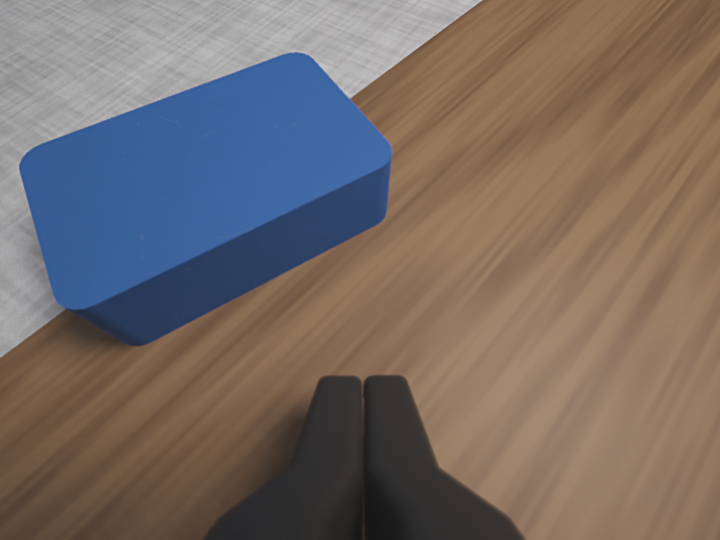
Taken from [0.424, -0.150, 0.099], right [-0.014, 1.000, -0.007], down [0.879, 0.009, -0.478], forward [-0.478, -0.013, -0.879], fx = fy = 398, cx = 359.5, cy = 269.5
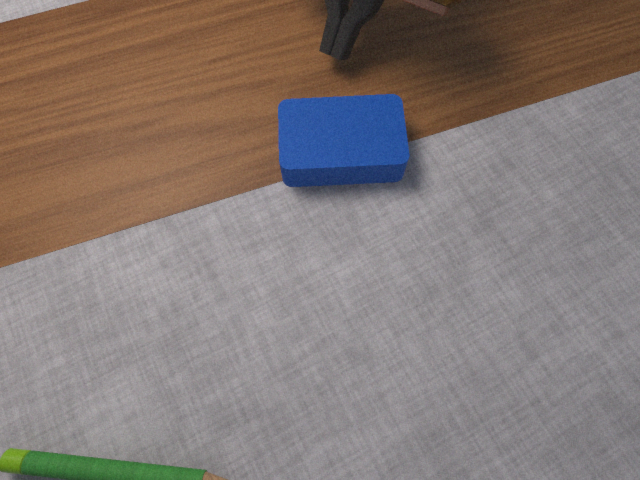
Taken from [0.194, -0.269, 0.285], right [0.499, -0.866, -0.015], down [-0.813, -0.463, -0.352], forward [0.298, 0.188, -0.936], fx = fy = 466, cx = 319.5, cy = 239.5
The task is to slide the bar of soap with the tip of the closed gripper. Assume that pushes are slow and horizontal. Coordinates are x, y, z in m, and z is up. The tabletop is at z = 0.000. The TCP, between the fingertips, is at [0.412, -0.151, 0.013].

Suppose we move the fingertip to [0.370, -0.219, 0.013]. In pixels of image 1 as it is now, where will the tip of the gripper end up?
[99, 241]

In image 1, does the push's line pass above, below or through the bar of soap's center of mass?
Below it

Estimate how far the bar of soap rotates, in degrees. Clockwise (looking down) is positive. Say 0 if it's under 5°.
35
